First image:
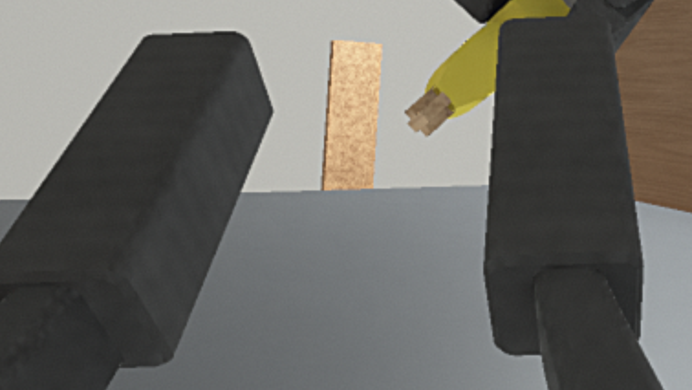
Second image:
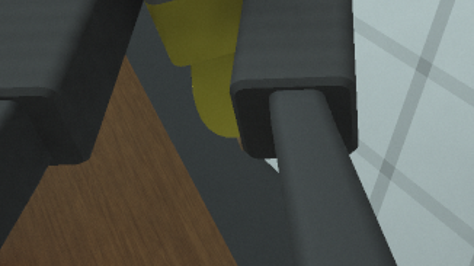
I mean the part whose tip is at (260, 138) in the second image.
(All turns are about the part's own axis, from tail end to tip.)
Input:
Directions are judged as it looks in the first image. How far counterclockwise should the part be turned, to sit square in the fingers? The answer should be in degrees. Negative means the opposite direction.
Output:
14
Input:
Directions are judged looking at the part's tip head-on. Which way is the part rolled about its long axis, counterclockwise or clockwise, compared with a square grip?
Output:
Clockwise
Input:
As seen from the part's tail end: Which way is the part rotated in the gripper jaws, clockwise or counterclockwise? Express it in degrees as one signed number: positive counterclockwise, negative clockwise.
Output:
14
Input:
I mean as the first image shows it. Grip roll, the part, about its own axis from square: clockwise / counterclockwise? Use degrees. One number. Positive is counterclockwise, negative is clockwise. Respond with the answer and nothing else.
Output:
-14
